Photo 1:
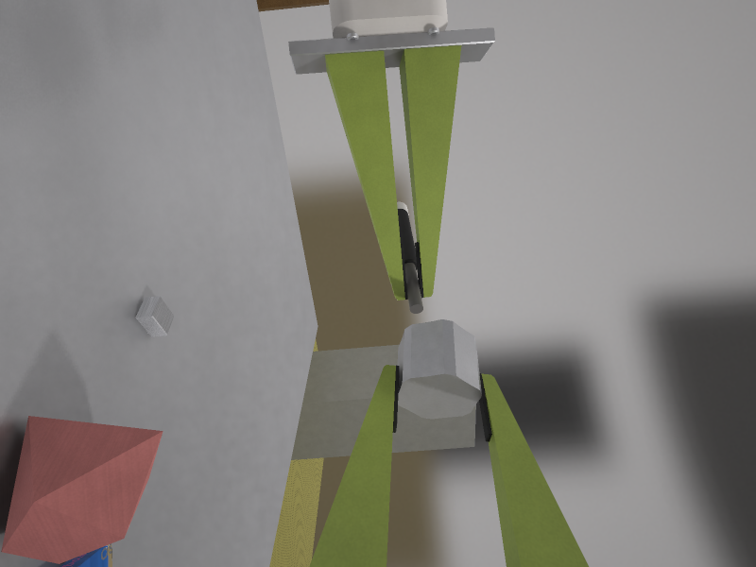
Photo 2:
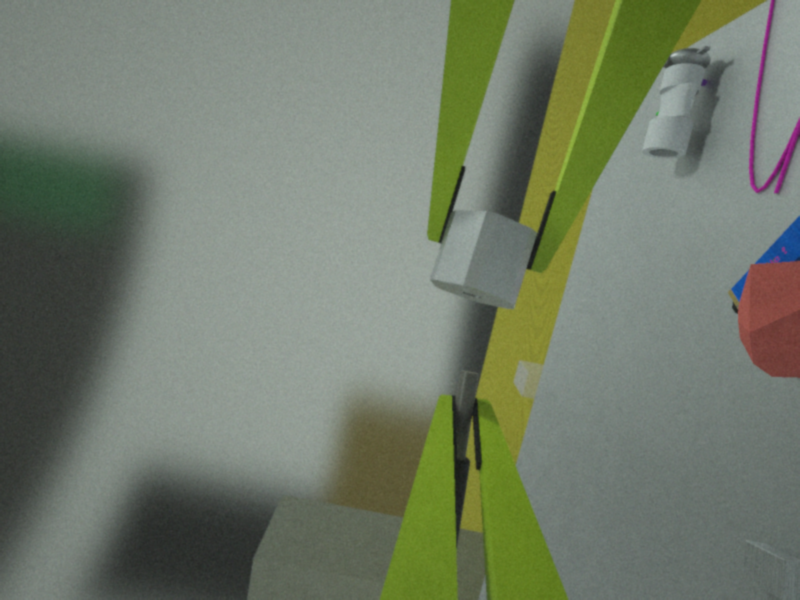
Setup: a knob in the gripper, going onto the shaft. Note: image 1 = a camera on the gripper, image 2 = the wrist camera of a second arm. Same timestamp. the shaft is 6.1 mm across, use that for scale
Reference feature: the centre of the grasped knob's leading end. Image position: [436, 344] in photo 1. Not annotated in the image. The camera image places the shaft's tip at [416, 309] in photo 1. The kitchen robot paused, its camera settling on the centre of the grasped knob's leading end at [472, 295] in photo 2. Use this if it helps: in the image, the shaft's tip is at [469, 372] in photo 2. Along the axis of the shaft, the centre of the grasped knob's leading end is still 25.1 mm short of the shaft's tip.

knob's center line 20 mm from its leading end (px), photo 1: [437, 389]
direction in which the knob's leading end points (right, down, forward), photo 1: [0.08, -0.69, 0.72]
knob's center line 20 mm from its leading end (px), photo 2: [490, 237]
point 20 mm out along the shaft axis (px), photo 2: [479, 313]
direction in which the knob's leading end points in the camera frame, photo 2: [-0.31, 0.95, -0.07]
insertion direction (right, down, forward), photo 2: [-0.17, 0.98, -0.07]
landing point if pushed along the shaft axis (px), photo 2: [459, 371]
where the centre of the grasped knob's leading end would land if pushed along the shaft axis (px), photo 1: [426, 297]

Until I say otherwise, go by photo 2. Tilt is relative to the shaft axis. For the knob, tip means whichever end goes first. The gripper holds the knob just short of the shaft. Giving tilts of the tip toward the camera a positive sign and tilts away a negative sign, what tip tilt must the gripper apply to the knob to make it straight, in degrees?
-2°

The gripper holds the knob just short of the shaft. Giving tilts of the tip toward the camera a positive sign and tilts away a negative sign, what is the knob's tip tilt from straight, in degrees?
+2°

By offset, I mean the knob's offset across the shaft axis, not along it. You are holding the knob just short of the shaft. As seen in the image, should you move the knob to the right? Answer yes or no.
Yes

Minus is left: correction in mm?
3 mm

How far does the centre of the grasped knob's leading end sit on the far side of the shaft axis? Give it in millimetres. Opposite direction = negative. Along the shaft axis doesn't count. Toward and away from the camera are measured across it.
-7

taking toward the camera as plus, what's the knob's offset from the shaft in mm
+7 mm

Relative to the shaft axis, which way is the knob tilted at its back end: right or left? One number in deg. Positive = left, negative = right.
-8

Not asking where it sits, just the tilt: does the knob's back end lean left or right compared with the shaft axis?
right
